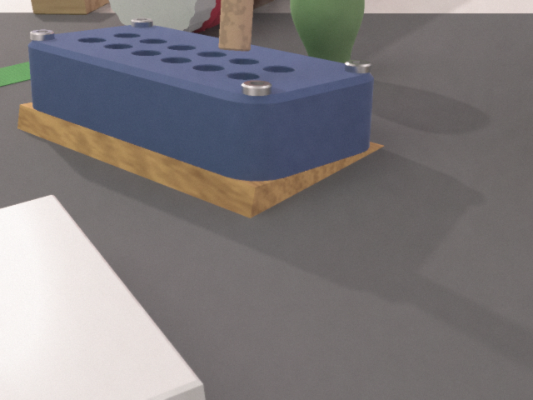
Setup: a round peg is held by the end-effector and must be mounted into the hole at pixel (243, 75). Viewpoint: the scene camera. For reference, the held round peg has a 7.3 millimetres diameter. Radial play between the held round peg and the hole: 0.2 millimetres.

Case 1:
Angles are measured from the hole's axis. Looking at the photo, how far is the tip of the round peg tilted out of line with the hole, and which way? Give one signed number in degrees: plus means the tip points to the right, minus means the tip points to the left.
-3.0°
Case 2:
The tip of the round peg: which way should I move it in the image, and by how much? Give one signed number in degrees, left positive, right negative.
-3.0°
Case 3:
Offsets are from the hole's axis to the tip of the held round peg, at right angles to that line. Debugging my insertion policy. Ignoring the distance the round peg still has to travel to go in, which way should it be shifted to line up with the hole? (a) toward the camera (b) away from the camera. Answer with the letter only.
b
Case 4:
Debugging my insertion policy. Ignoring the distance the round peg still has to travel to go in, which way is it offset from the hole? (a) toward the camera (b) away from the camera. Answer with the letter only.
a
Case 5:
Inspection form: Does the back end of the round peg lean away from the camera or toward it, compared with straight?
The back end leans 9.7° away from the camera.
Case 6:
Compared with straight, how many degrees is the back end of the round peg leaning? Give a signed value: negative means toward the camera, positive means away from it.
+9.7°
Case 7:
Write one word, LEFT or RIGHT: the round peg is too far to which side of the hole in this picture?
LEFT
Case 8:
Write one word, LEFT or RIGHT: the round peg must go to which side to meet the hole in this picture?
RIGHT
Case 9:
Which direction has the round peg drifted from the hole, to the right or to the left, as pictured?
It has drifted to the left.
